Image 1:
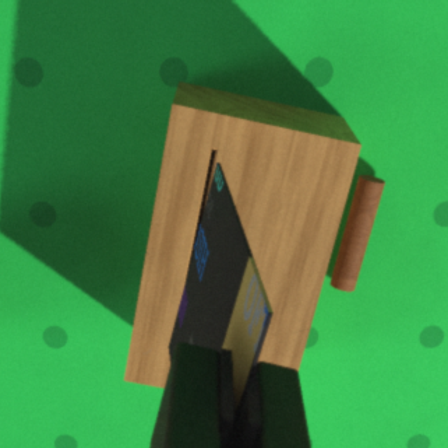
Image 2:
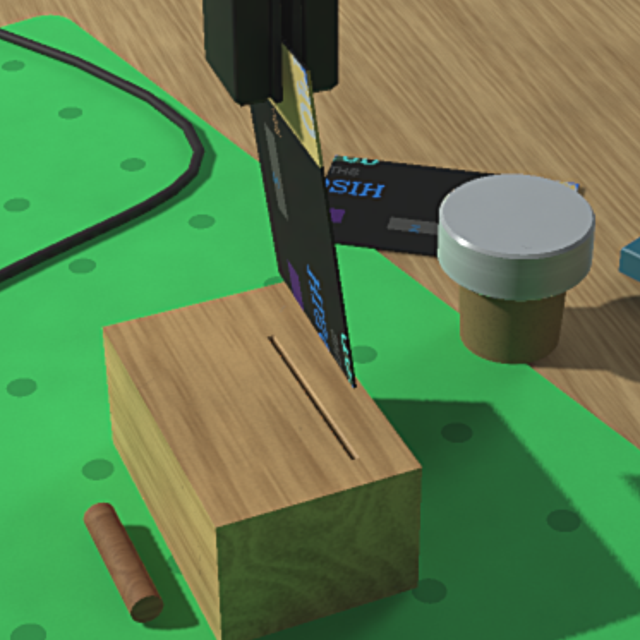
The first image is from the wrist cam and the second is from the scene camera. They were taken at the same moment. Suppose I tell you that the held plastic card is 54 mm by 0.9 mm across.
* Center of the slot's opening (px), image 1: (195, 241)
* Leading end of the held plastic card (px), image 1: (192, 259)
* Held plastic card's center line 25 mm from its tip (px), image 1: (200, 299)
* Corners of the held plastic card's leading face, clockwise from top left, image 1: (215, 167), (218, 168), (172, 342), (169, 342)
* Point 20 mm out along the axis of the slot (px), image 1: (193, 265)
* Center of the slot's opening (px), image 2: (310, 394)
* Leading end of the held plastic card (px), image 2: (316, 328)
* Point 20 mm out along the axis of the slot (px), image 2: (310, 331)
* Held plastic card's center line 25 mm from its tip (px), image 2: (302, 245)
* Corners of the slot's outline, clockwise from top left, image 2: (270, 339), (274, 338), (354, 454), (350, 456)
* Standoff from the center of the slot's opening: 23 mm
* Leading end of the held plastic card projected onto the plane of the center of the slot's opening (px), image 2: (316, 399)
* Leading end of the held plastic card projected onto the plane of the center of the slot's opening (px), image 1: (195, 233)

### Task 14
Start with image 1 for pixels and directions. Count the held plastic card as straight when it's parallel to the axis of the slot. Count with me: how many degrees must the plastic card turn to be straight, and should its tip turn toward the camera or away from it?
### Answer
3 degrees, away from the camera.

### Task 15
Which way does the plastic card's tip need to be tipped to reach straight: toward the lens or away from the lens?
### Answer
Away from the lens, by 3°.

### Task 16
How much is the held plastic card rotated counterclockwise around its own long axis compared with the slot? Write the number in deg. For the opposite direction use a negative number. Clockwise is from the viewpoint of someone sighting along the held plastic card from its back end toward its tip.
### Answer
-3

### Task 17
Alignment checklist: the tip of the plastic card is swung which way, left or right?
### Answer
left

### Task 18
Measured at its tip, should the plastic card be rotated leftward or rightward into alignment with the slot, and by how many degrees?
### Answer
Rightward, 6°

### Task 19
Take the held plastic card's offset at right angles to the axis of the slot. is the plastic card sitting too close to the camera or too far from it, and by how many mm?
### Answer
too close to the camera, 3 mm

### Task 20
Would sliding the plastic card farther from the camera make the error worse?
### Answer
No
